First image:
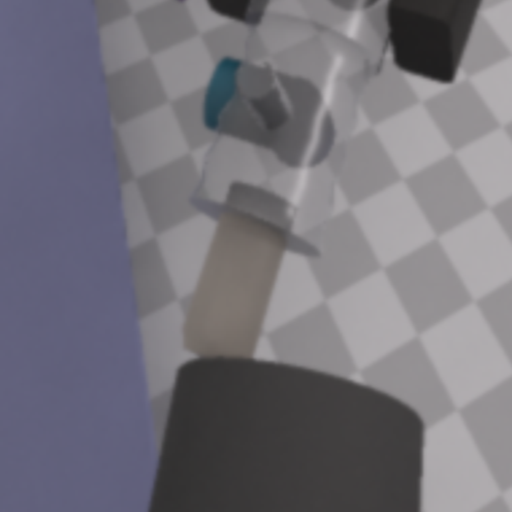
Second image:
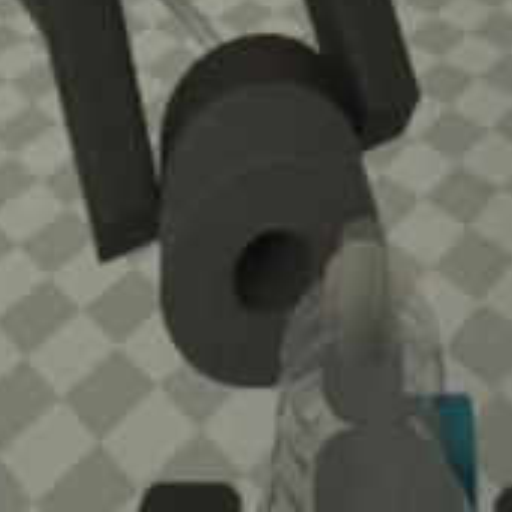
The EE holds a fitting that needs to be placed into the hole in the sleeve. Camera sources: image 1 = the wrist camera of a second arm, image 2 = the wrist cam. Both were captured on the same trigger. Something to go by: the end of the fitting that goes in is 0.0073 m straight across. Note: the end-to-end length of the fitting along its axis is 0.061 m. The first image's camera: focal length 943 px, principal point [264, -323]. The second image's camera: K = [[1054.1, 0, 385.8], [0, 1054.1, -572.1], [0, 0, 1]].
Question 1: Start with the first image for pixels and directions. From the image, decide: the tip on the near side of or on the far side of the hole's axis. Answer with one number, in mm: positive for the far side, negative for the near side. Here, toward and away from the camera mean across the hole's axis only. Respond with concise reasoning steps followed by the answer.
The first image: tip at [211, 360], hole at [298, 395]
The second image: tip at [362, 270], hole at [275, 274]
Let g be the gap along the axis, d the offset away from the first image's camera, and s the offset to the right in the first image
s ≈ -8.4 mm
In the first image it looks 1.1 mm out along the axis: 0.98 g - 0.17 d - 0.01 s = 1.1
In the second image it looks 1.8 mm out along the axis: 0.61 g + 0.79 d + 0.04 s = 1.8
Solving: g = 1.3 mm, d = 1.7 mm
Final answer: 1.7
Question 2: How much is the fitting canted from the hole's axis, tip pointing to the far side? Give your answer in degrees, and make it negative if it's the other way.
8
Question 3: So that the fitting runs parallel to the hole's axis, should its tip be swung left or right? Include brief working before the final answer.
Tip at [211, 360]
30 mm back along its center line: [309, 51]
If it were straight, that would be at [267, 55]
The difference has a component of 41.4 px right
At about 8.74 px/mm, that's 41.4 / 8.74 = 4.7 mm
Its tail end leans asin(4.7 / 30) = 9° that way, so its tip points left
Final answer: right
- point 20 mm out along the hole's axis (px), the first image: [327, 165]
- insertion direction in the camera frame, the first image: [-0.18, 0.67, -0.72]
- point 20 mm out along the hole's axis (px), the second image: [300, 460]
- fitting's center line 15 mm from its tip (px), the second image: [362, 383]
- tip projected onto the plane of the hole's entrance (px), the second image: [359, 260]
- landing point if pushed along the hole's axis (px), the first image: [208, 378]
